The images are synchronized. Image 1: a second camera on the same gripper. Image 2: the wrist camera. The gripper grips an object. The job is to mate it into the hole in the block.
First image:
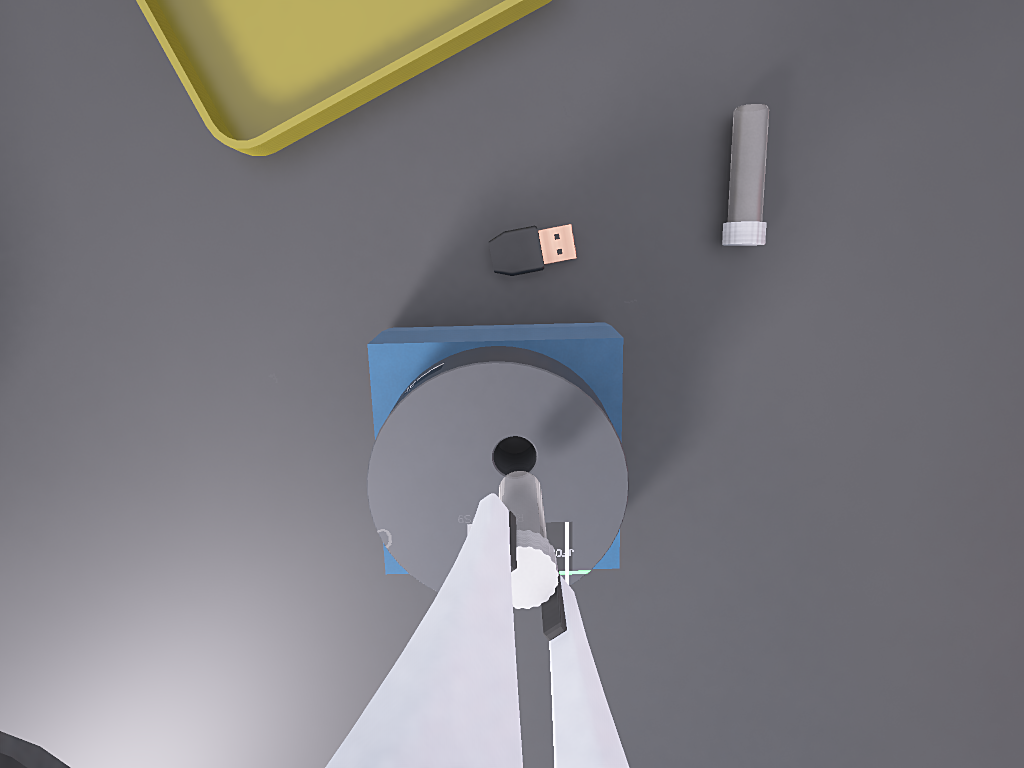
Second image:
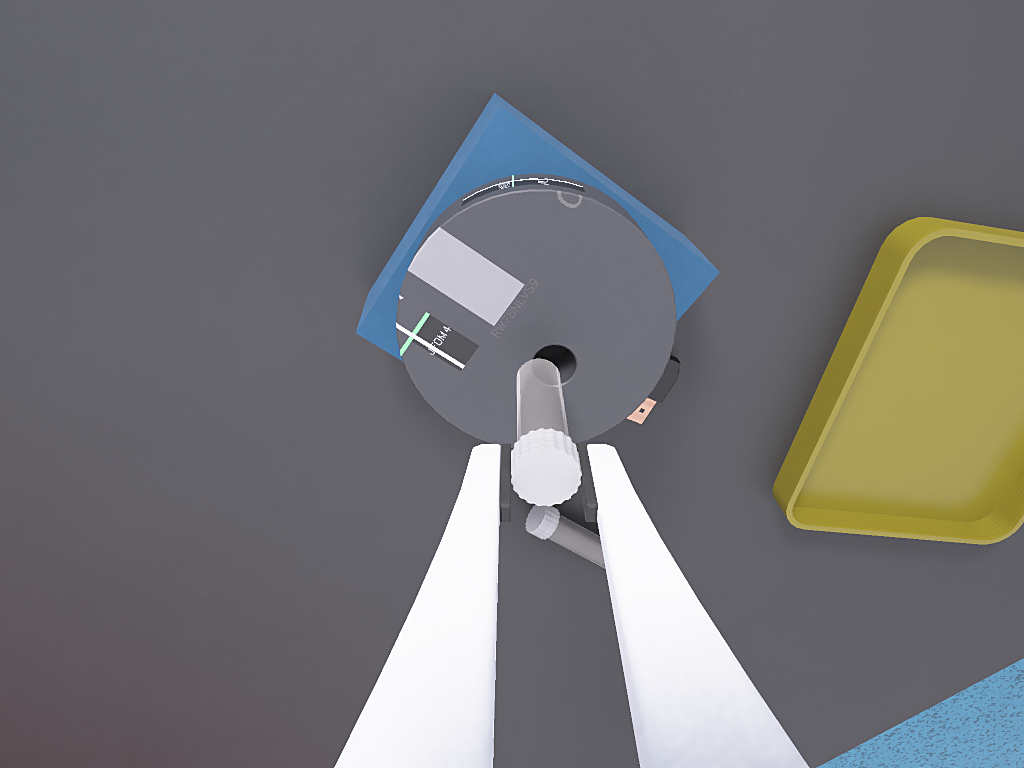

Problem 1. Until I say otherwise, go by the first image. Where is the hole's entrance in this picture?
(515, 457)
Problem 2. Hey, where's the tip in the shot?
(519, 489)
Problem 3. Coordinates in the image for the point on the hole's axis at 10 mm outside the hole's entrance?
(515, 470)
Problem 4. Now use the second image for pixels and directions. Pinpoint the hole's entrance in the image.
(554, 366)
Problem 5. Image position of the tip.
(538, 376)
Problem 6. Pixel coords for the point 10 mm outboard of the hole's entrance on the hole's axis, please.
(556, 382)
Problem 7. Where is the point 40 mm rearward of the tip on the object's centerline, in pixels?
(545, 462)
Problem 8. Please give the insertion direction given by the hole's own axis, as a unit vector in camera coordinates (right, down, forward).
[0.00, -0.46, 0.89]
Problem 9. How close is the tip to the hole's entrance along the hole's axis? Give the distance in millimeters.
10.8 mm
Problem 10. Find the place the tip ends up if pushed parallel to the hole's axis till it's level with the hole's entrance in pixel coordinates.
(536, 359)
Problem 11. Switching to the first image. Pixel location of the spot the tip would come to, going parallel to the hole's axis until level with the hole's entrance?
(519, 474)
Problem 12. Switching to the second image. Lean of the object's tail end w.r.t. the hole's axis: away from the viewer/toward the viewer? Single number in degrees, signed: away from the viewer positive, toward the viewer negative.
0.0
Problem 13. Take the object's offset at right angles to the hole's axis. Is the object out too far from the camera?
No
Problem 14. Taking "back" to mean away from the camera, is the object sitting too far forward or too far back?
too far forward
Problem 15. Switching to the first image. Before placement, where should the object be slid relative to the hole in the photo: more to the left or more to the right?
It should be slid more to the left.
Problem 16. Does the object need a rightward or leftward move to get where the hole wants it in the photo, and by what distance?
Leftward, 1.0 mm
